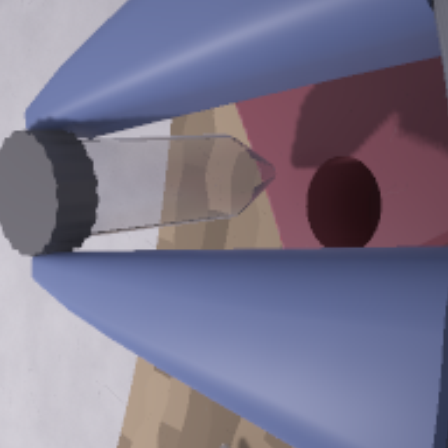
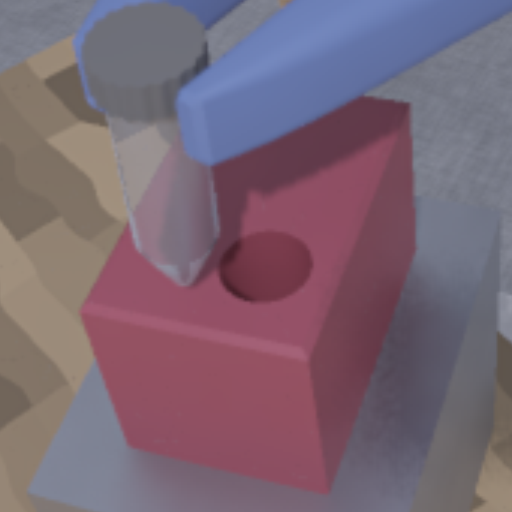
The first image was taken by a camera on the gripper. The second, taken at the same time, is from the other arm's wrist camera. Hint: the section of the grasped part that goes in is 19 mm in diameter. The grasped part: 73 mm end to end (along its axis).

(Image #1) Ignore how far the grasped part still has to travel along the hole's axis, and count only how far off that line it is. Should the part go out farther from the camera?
No

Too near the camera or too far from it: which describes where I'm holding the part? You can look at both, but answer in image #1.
Too far from it.

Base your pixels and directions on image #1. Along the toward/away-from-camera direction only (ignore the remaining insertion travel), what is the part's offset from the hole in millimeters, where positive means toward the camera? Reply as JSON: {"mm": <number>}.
{"mm": -18.3}

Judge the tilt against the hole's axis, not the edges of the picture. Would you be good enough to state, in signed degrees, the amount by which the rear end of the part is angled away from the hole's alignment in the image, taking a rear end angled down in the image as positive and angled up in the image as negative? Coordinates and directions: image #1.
+5°

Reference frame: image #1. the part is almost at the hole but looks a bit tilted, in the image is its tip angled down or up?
its tip is angled up.

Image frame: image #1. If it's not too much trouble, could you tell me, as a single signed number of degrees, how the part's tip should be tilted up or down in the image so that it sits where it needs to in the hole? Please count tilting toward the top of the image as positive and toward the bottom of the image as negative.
-5°

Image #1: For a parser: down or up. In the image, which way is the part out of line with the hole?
up

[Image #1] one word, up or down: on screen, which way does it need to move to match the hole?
down

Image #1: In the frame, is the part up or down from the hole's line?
It's up from the line in the frame.
